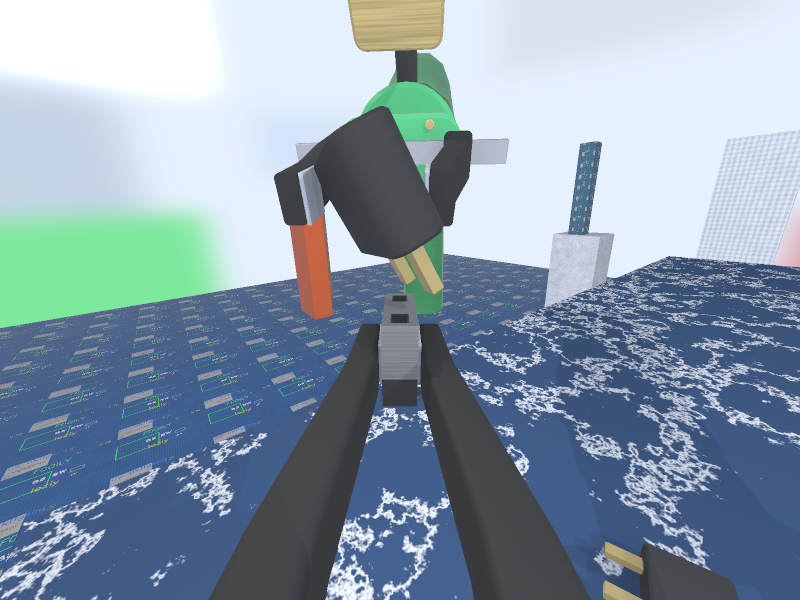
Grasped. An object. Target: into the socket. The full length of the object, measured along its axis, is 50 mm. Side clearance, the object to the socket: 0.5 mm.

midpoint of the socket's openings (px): (399, 307)
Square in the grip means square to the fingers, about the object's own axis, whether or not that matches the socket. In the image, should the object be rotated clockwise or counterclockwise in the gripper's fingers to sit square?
clockwise
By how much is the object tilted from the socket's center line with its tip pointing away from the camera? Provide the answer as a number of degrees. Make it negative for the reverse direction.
7
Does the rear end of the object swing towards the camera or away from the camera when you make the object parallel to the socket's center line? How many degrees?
7 degrees away
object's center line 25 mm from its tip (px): (385, 220)
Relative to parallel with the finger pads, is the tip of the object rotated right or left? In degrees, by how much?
27 degrees right
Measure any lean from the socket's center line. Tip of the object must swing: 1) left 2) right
1
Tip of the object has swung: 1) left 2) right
2
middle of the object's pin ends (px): (420, 285)
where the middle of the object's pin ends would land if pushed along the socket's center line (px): (420, 305)
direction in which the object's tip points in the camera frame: [0.47, 0.80, 0.36]
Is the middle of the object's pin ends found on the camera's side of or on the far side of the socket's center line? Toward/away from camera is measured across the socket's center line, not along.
far side
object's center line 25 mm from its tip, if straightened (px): (422, 210)
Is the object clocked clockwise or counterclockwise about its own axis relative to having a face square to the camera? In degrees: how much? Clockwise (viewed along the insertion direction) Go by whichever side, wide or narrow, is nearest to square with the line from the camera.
17 degrees counterclockwise
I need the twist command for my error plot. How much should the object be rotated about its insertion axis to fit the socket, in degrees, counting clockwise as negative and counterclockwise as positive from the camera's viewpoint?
-22°
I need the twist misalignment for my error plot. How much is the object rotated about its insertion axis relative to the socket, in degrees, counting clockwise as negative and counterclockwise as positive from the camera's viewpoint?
22°
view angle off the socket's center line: 72 degrees
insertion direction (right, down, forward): [0.00, 0.95, 0.31]
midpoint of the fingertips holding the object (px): (364, 200)
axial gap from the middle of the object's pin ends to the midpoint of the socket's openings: 7.4 mm
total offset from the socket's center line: 7.6 mm
